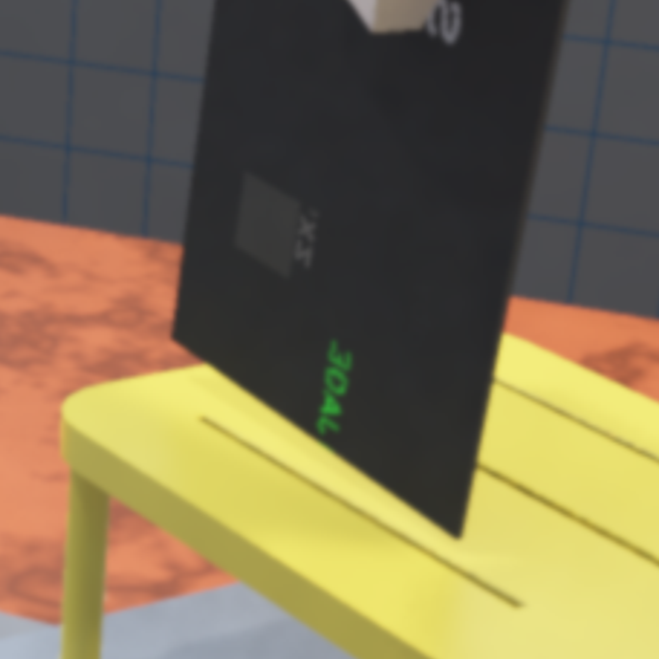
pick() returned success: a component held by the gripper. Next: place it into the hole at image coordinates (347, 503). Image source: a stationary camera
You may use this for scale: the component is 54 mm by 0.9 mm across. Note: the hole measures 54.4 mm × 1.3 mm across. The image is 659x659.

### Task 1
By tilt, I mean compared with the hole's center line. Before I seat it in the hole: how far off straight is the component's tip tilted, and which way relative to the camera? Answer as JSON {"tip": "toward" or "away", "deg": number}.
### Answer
{"tip": "away", "deg": 2}
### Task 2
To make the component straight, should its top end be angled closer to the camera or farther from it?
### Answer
It should be angled farther from the camera.
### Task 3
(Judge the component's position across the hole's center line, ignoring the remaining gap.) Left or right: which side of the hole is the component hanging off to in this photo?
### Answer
left
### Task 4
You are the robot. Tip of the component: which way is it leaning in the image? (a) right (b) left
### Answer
b
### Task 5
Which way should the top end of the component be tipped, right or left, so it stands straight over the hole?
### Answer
It should be tipped left.
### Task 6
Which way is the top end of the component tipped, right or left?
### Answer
It's tipped right.
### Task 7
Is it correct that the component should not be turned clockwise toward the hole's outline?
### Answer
Yes
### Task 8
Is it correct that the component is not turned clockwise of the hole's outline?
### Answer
No
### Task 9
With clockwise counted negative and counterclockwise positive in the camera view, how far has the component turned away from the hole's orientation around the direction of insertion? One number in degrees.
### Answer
-2°
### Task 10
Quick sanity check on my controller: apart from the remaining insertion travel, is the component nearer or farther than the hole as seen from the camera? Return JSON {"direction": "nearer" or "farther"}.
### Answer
{"direction": "farther"}
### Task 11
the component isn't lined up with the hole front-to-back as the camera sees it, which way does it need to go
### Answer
forward, toward the camera
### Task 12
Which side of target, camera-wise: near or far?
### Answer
Far.
